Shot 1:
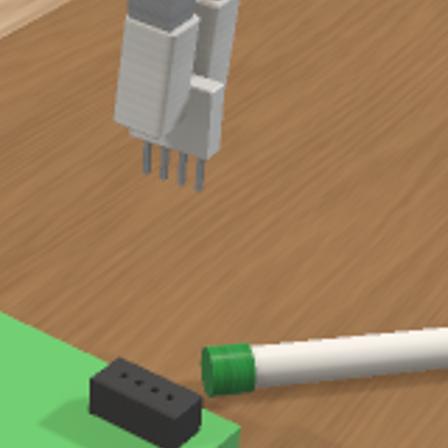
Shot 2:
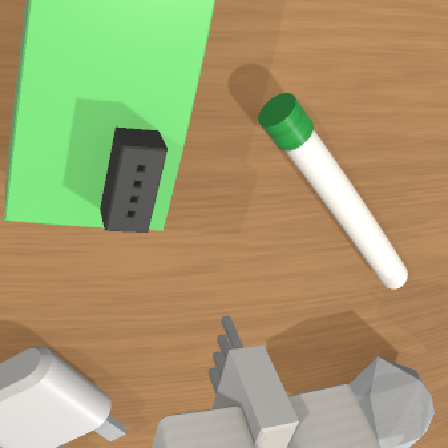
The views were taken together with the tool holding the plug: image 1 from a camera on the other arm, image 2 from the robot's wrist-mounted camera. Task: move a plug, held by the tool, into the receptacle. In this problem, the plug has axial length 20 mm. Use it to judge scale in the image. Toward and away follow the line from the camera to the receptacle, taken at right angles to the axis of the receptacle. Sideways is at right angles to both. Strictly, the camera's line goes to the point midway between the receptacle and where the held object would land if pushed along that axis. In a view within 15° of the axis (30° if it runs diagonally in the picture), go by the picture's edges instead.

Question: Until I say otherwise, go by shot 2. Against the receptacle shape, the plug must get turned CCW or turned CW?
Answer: CW
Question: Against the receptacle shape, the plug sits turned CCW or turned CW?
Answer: CCW
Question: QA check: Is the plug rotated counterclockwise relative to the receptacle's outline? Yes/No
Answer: Yes
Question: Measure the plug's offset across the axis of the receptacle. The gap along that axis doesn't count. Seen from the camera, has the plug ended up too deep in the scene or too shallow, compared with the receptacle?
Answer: Too deep
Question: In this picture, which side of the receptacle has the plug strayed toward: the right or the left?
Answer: It has strayed toward the right.
